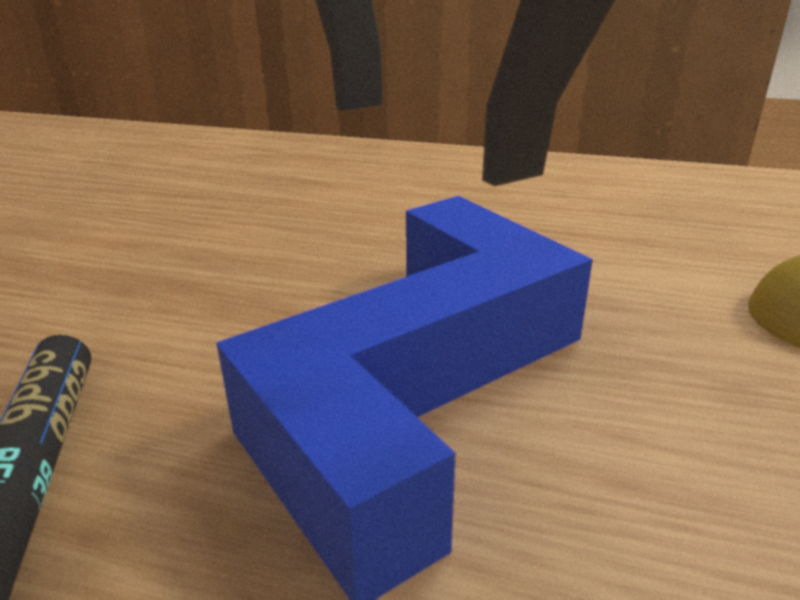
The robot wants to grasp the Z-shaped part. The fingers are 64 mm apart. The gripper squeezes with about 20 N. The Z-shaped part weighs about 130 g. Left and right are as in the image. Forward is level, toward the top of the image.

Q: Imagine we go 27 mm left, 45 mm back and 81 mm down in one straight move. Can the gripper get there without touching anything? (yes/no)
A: no
